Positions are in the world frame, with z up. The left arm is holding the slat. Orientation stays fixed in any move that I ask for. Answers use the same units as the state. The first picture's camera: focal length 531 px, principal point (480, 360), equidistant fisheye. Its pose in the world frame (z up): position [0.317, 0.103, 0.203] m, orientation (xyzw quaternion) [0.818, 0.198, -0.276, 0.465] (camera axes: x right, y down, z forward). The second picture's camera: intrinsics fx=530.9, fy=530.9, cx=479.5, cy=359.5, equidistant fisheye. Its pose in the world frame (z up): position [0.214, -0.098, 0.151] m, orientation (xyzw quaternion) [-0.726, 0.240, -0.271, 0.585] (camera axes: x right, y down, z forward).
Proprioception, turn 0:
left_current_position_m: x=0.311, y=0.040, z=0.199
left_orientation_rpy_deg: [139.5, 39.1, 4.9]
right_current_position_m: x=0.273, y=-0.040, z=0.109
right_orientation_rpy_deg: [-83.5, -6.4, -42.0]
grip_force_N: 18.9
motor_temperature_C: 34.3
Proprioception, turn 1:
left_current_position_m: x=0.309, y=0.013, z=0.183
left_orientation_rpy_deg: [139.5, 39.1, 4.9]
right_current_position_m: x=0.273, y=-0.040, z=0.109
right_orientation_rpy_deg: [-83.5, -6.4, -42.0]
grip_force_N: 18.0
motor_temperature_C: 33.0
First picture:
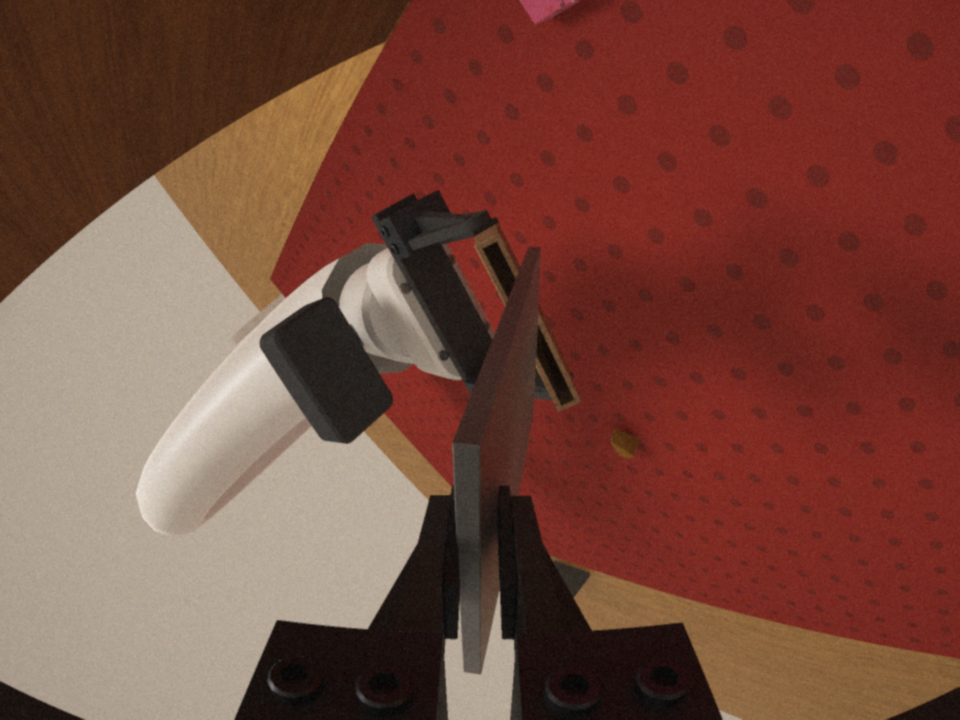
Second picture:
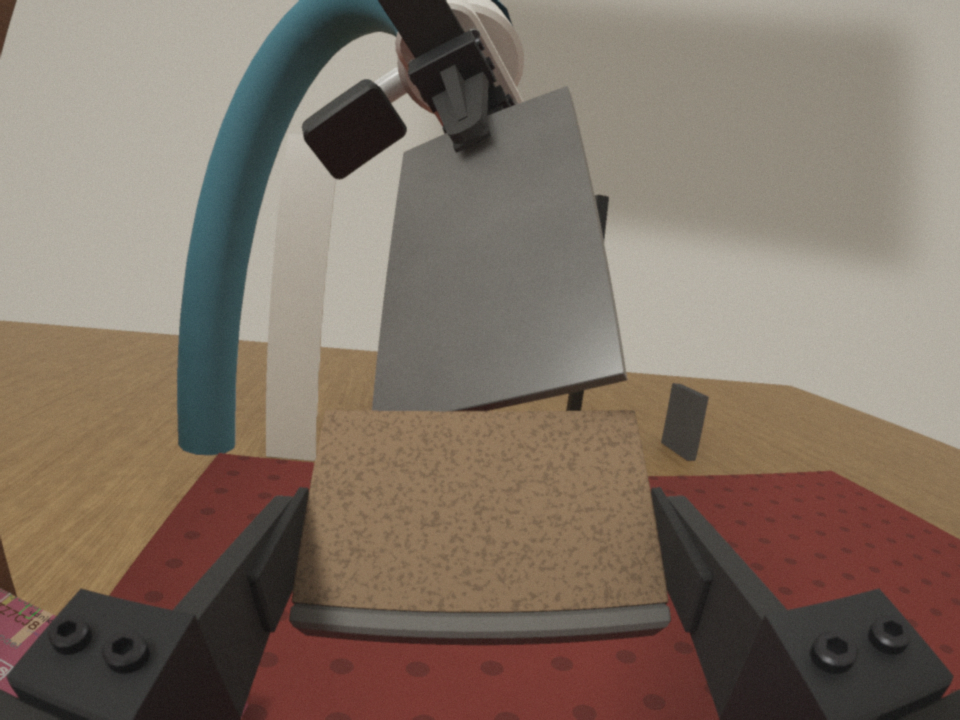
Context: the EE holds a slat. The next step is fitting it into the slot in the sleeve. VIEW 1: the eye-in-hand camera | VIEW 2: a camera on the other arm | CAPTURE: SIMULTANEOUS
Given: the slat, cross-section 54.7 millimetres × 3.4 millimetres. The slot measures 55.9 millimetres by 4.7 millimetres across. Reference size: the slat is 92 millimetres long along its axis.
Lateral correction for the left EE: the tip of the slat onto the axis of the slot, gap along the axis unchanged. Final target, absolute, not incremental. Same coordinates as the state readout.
x=0.308, y=0.014, z=0.182
